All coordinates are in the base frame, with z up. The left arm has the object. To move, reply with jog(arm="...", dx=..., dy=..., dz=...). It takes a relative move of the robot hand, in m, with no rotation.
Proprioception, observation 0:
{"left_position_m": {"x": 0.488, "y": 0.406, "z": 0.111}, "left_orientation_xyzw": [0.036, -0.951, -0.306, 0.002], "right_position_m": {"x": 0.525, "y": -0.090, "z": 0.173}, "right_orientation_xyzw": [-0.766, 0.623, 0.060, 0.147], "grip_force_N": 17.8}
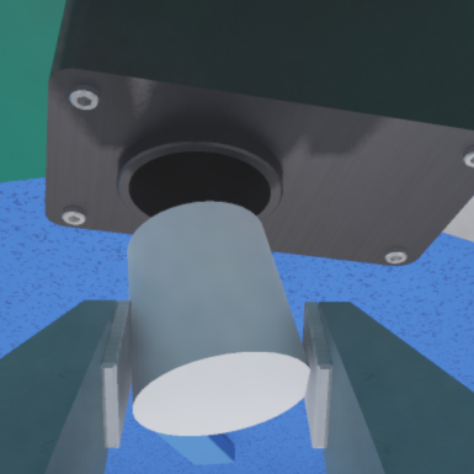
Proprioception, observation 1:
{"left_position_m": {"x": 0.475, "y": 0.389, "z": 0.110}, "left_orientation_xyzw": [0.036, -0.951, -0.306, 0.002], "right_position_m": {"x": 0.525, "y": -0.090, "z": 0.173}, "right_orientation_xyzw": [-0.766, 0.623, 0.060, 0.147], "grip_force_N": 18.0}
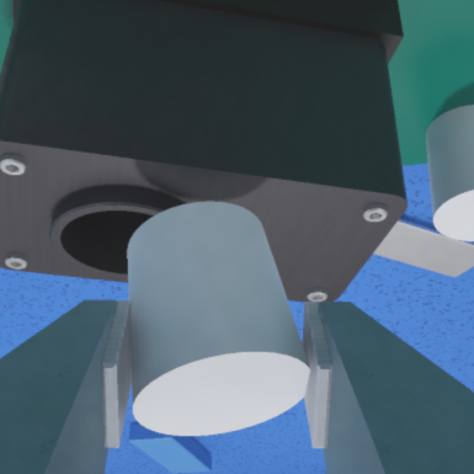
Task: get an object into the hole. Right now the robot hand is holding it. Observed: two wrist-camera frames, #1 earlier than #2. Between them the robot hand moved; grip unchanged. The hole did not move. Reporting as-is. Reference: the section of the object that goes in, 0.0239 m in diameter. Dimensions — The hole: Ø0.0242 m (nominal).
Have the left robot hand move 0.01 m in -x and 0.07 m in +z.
jog(arm="left", dx=-0.010, dy=0.000, dz=0.070)
